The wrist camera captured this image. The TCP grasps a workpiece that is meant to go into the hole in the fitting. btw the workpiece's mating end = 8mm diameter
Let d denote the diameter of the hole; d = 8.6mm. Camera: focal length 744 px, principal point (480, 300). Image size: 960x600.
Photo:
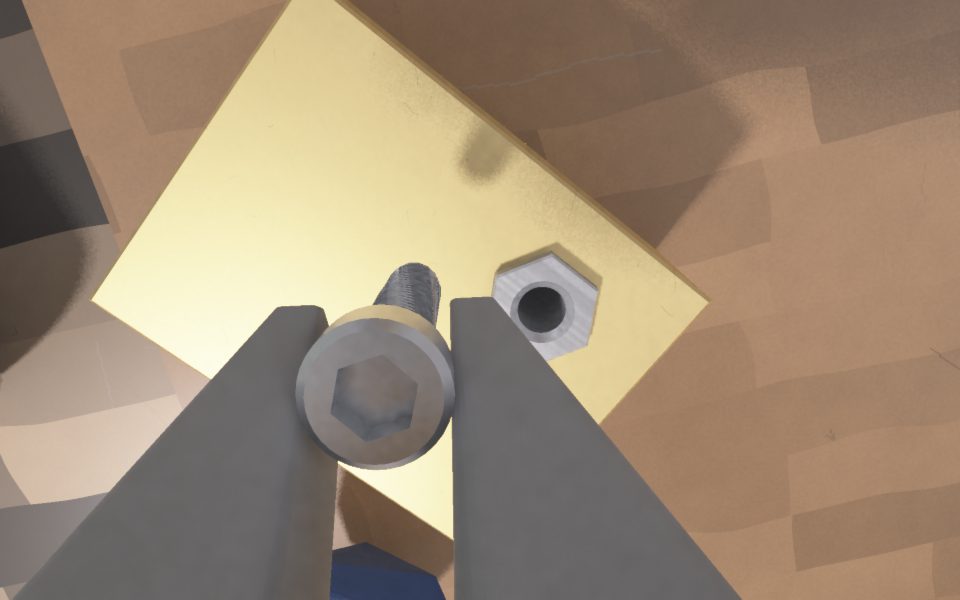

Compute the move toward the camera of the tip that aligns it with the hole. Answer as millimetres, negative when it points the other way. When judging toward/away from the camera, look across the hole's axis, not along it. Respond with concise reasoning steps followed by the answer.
Tip at (414, 289), hole at (542, 312)
Gap along the axis ≈ 19.8 mm
Pushed straight in, it lands at (421, 257)
Its miss has a component of 65.4 px toward the camera
Scale that way ≈ 5.58 px/mm
Offset = 65.4 / 5.58 = 11.7 mm
So: -11.7
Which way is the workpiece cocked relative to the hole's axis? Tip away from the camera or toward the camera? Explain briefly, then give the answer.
If it were straight, the workpiece would be seen about 16° from end-on
It's seen about 10° from end-on
Its tail end leans 16 - 10 = 6° toward the camera, so its tip points away from the camera
So: Away
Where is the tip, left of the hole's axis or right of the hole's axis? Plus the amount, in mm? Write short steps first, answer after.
Tip at (414, 289), hole at (542, 312)
Gap along the axis ≈ 19.8 mm
Pushed straight in, it lands at (421, 257)
Its miss has a component of 115.6 px left
Scale that way ≈ 5.79 px/mm
Offset = 115.6 / 5.79 = 20.0 mm
So: Left, 20.0 mm
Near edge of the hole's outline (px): (541, 289)
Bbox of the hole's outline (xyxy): [518, 288, 566, 335]
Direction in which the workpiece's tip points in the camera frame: [-0.03, -0.18, 0.98]
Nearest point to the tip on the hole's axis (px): (555, 352)
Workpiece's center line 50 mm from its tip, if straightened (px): (373, 458)
